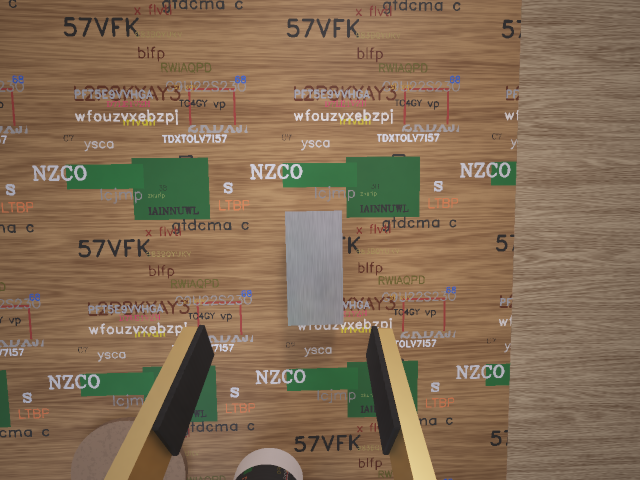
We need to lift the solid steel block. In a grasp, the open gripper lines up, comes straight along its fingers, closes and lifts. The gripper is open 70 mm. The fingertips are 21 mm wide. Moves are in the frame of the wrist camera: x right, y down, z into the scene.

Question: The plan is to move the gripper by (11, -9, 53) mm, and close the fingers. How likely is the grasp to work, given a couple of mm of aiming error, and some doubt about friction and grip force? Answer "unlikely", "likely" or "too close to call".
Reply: too close to call

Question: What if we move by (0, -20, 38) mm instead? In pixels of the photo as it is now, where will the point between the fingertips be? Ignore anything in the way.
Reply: (297, 281)

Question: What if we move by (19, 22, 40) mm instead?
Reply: (329, 351)
